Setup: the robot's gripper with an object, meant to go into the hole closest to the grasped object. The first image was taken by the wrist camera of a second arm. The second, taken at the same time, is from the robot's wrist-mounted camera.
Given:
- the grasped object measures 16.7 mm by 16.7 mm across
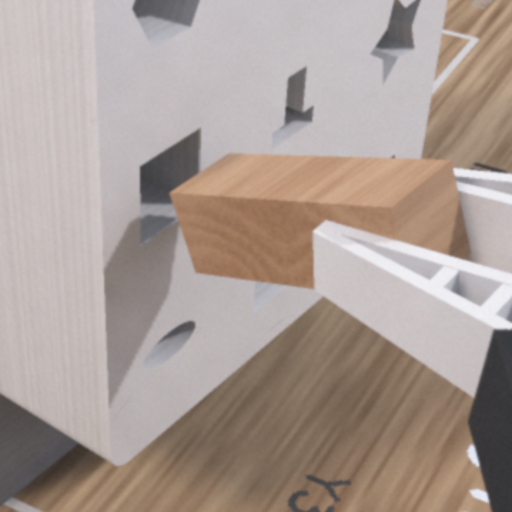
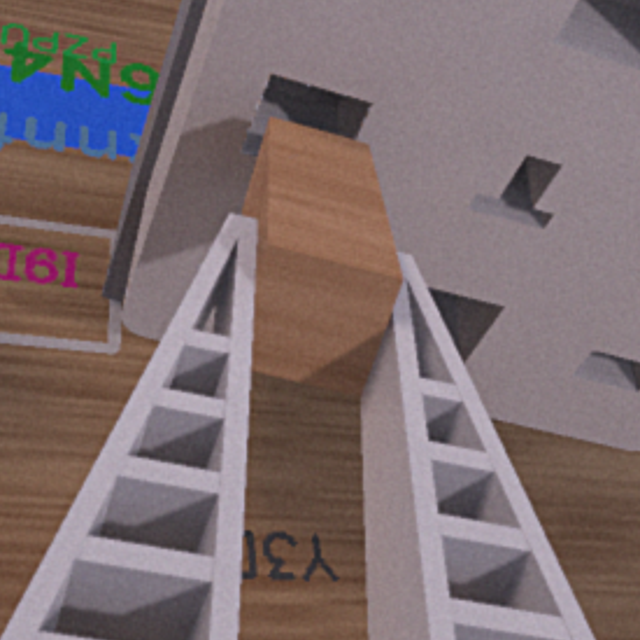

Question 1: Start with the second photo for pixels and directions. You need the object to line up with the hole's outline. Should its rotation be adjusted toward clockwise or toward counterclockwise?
It should be adjusted toward clockwise.
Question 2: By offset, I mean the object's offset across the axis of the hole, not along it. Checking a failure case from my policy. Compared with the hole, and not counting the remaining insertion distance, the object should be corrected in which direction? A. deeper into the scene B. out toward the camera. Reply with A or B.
B
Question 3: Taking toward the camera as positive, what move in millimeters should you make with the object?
2.8 mm
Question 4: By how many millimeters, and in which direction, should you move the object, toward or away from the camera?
2.8 mm toward the camera
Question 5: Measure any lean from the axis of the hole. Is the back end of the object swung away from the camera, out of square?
No
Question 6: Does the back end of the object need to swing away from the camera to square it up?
Yes
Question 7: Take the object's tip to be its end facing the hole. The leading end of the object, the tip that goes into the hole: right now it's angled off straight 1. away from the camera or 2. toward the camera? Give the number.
1
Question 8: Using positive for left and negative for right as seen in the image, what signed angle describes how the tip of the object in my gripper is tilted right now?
3°
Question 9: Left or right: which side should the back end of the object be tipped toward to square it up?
Left
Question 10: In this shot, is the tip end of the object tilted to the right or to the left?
It's tilted to the left.
